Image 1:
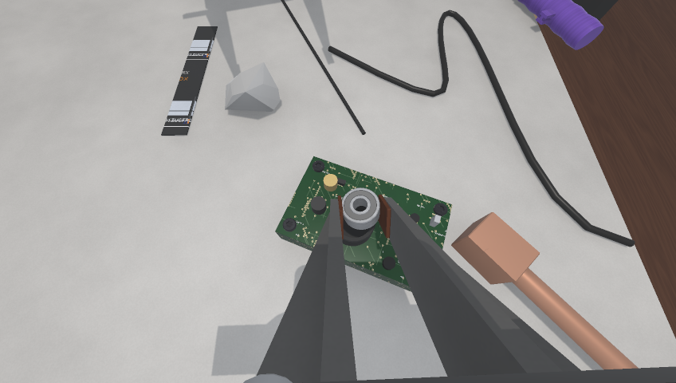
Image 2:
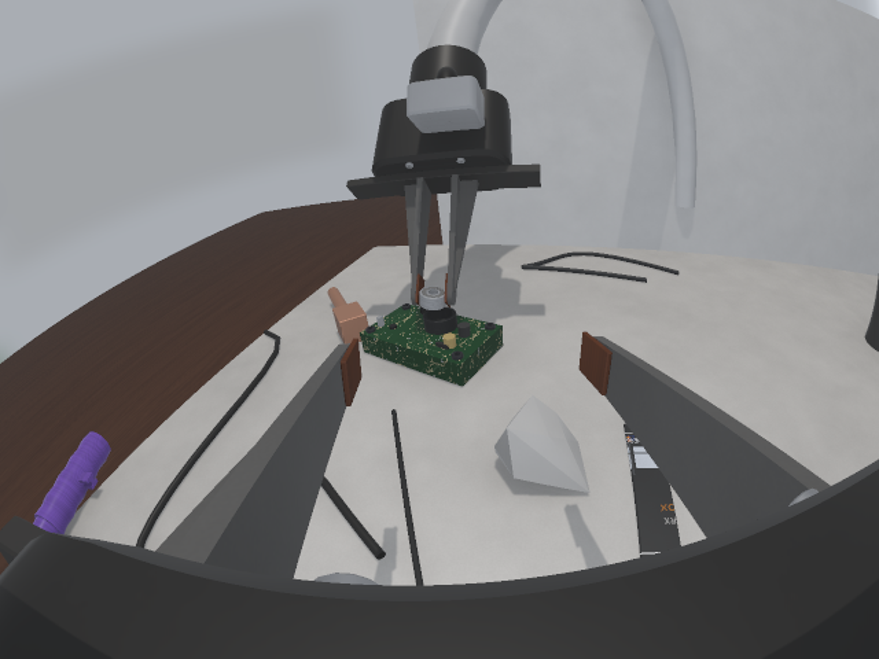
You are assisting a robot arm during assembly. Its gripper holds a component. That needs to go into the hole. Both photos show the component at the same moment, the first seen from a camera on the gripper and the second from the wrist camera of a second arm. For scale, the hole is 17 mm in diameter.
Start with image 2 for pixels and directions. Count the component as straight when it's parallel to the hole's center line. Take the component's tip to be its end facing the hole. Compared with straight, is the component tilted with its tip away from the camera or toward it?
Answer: It's tilted with its tip away from the camera.
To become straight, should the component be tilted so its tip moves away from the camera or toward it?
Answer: It should be tilted so its tip moves toward the camera.
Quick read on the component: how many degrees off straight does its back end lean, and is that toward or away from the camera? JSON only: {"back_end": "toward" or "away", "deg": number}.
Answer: {"back_end": "toward", "deg": 6}
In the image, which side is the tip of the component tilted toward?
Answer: Left
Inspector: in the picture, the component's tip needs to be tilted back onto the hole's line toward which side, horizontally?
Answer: Right
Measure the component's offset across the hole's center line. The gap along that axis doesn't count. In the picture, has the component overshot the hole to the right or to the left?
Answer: It has overshot to the left.
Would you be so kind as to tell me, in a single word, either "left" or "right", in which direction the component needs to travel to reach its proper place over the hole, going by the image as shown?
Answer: right
